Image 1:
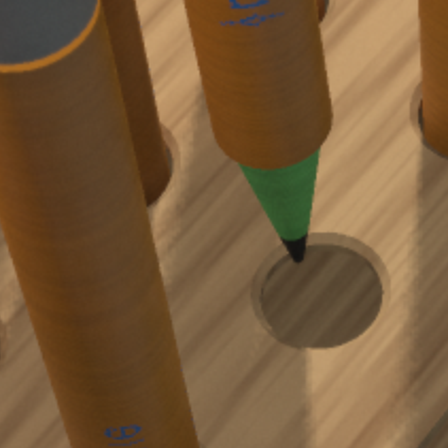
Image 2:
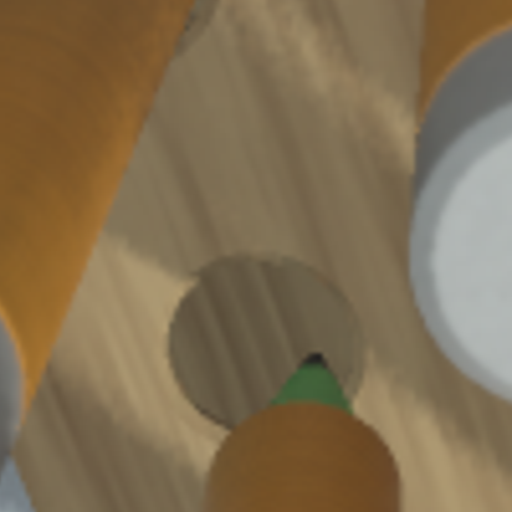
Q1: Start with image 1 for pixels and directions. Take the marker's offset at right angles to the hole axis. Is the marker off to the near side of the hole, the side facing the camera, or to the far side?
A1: far
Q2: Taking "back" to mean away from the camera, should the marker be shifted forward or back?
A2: forward
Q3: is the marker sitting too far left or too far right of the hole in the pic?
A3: too far left
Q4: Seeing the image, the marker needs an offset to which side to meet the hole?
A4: The right
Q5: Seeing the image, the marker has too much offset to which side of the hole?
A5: The left
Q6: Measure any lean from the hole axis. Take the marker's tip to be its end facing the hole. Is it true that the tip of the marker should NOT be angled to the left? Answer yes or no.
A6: no
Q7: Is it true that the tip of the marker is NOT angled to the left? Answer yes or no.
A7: yes
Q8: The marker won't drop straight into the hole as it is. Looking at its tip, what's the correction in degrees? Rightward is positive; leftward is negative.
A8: -1.8°
